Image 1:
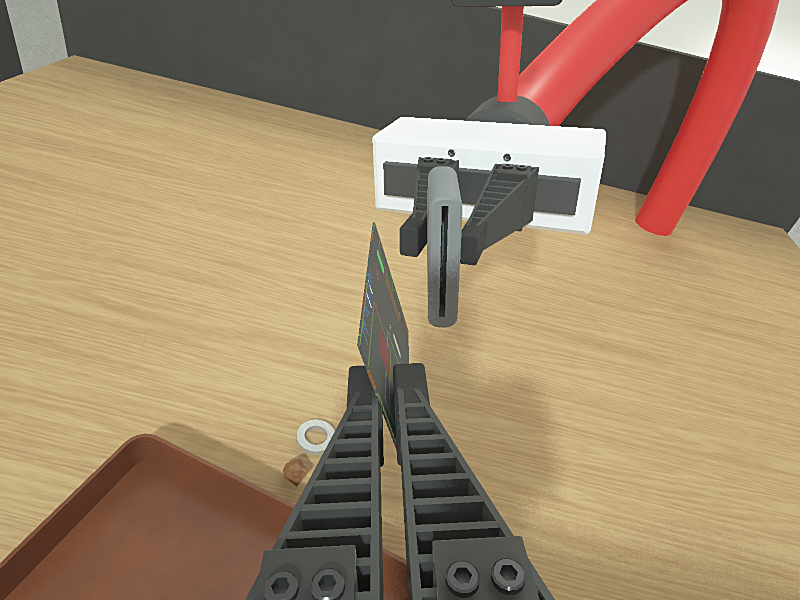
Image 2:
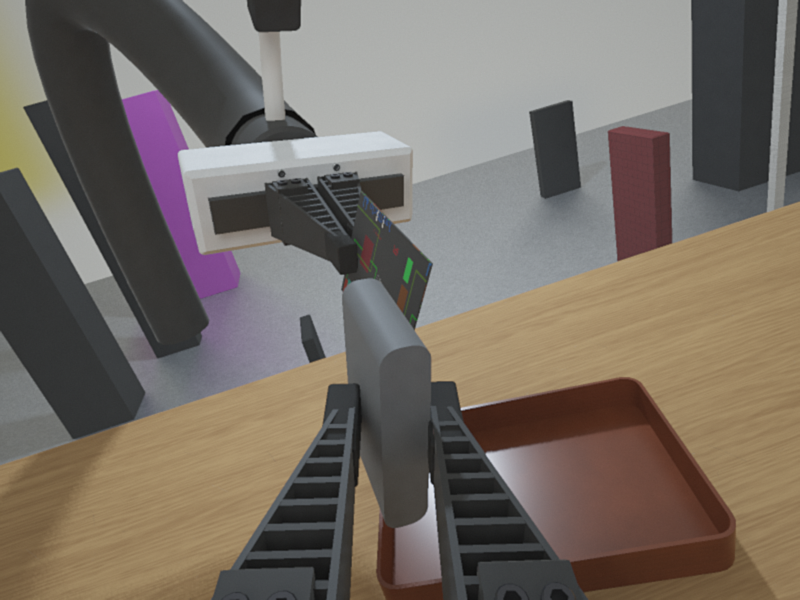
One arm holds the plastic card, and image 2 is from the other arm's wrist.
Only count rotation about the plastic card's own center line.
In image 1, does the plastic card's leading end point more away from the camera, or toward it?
Away
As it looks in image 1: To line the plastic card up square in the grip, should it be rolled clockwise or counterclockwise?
Clockwise
